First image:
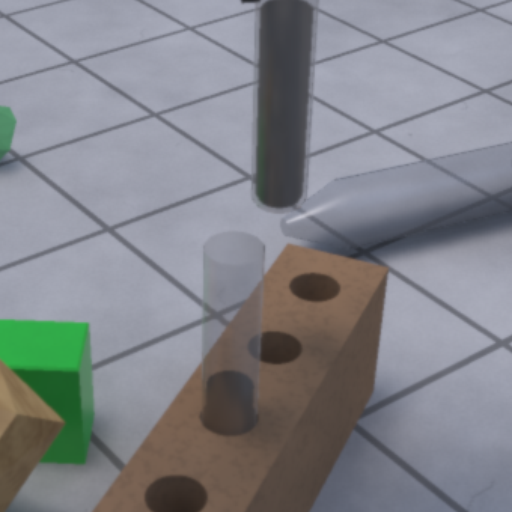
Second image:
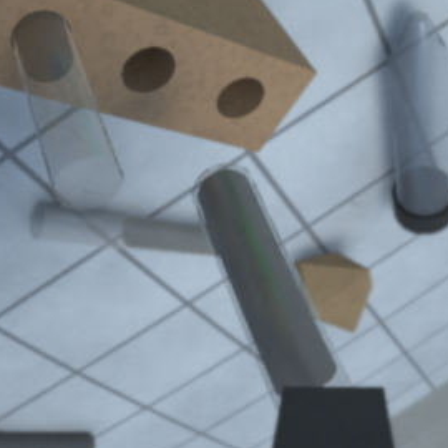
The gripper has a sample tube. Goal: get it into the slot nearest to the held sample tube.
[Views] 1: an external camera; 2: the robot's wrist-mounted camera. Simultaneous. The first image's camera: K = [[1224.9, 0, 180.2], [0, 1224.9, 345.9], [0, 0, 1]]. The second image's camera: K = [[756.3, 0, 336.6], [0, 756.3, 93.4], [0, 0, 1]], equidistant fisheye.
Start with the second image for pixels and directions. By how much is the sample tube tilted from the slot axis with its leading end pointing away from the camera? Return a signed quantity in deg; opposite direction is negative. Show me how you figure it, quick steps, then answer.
Leading end at (221,184)
30 mm back along its center line: (275,310)
If it were straight, that would be at (289,309)
The difference has a component of 5.1 px closer to the camera
At about 2.96 px/mm, that's 5.1 / 2.96 = 1.7 mm
Its back end leans asin(1.7 / 30) = 3° that way, so its leading end points farther from the camera
=> 3

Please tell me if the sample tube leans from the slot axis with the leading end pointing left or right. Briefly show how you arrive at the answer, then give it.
Leading end at (221,184)
30 mm back along its center line: (275,310)
If it were straight, that would be at (289,309)
The difference has a component of 13.1 px left
At about 6.14 px/mm, that's 13.1 / 6.14 = 2.1 mm
Its back end leans asin(2.1 / 30) = 4° that way, so its leading end points right
=> right

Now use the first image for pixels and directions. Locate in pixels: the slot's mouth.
(274,347)

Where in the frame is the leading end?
(278,198)

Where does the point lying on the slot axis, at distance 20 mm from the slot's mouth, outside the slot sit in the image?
(279,275)

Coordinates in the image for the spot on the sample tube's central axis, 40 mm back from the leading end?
(285,27)

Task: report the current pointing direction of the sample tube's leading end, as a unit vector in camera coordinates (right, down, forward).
[0.02, 0.74, 0.68]

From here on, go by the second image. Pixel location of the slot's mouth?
(148,70)

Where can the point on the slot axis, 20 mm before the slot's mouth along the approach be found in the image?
(177,128)

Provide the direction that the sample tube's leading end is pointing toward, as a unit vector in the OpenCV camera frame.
[-0.39, -0.60, 0.70]

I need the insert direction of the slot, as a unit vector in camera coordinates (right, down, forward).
[-0.46, -0.61, 0.65]

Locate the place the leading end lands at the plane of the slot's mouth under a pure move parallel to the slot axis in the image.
(159,66)

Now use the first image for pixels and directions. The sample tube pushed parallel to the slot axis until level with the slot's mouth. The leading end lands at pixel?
(270,340)

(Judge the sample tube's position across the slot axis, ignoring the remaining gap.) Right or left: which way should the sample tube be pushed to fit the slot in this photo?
It should be pushed to the right.

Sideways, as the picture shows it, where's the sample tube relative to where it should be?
Too far left
